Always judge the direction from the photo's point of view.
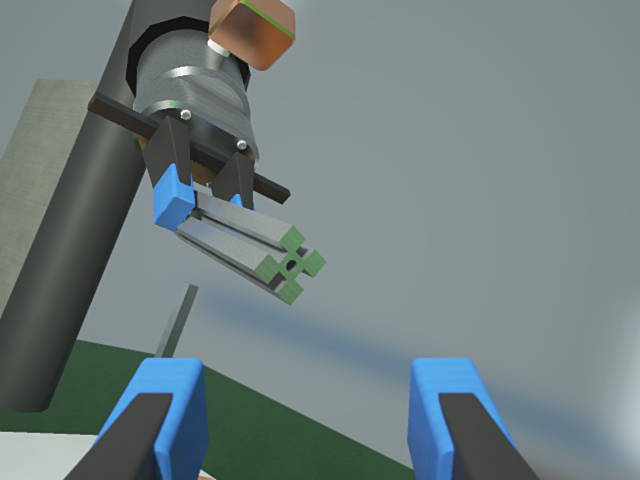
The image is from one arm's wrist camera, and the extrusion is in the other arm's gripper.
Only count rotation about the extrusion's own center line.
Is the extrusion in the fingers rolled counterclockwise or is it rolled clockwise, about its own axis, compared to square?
Clockwise
